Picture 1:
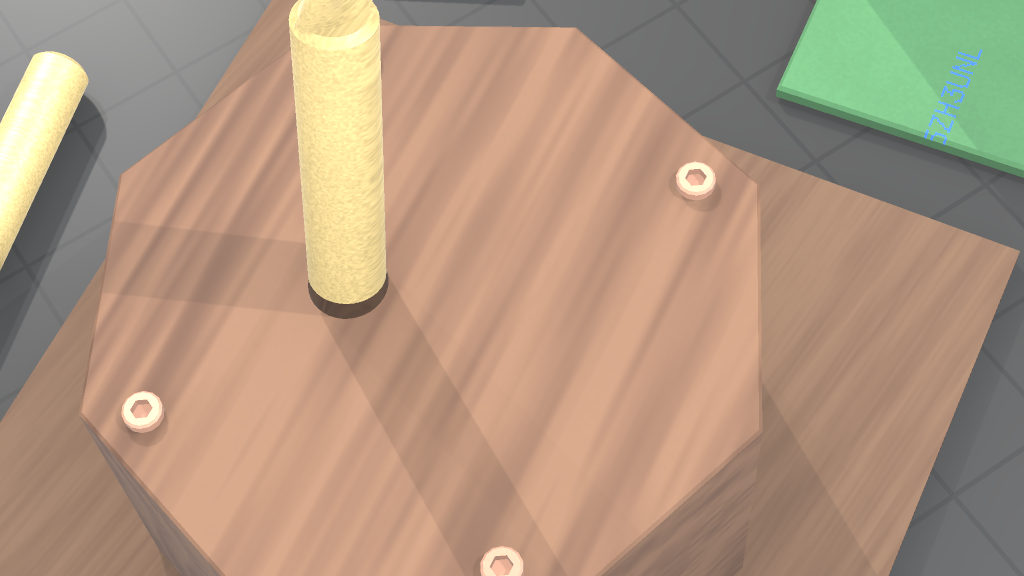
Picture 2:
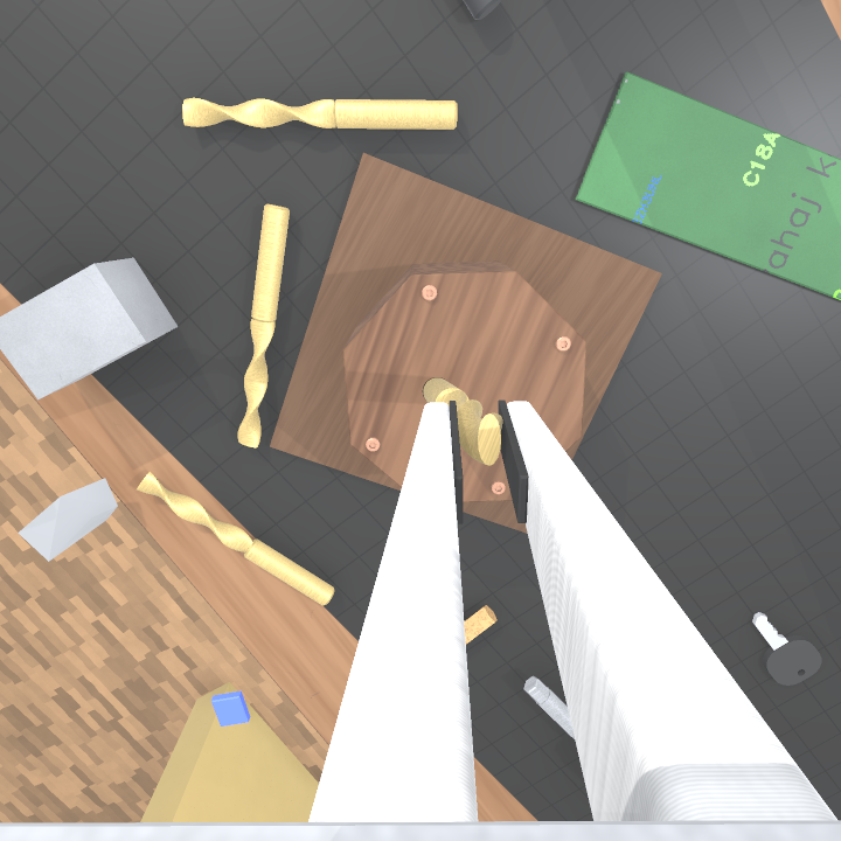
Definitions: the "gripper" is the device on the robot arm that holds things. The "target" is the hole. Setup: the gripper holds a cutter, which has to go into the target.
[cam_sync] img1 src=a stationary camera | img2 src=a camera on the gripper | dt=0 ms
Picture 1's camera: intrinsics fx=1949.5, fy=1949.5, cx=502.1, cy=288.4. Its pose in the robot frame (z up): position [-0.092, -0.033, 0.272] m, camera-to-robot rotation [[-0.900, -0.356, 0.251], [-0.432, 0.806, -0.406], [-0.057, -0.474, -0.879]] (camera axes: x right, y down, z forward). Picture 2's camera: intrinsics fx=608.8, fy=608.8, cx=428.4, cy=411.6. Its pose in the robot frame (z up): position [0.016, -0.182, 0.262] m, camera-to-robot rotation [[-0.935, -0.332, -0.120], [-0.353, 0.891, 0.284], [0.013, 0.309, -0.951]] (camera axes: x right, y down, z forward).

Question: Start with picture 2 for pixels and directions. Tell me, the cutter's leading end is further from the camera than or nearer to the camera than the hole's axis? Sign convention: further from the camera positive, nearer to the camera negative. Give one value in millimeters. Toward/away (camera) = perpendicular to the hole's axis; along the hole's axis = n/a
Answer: -0.2
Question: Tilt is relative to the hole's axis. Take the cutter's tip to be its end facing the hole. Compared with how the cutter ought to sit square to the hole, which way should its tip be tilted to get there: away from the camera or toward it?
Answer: Toward it
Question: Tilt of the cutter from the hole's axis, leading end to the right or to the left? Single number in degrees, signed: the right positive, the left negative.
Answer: -5
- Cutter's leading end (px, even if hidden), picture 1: [347, 278]
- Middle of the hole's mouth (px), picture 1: [348, 282]
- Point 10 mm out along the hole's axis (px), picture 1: [338, 244]
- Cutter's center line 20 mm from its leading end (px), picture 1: [342, 174]
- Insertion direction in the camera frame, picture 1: [0.06, 0.47, 0.88]
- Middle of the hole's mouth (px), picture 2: [437, 391]
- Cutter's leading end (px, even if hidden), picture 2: [437, 391]
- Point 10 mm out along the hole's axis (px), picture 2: [437, 399]
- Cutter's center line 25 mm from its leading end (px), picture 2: [444, 398]
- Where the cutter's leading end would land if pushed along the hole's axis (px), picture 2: [437, 390]
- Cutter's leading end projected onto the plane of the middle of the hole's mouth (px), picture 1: [348, 281]
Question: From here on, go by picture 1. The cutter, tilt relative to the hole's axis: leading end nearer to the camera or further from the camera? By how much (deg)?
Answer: 9° nearer
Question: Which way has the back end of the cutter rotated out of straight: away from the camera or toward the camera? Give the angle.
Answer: Away from the camera, 9°
